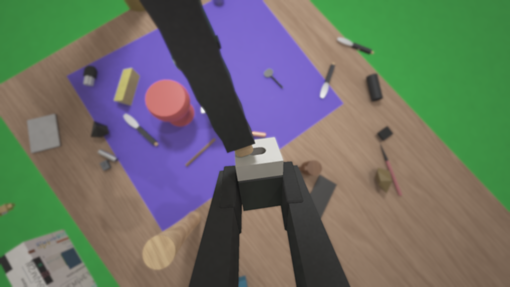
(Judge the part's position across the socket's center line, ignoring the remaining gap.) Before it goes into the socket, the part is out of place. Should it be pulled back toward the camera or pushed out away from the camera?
Pushed out
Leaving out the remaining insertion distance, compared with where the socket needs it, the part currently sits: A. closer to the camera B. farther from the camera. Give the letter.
A
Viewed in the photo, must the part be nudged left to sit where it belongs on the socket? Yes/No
No
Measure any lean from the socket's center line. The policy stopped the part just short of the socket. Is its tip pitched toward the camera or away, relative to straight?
Its tip is pitched away from the camera.
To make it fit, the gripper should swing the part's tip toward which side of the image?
Left
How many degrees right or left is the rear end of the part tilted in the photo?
12° left.
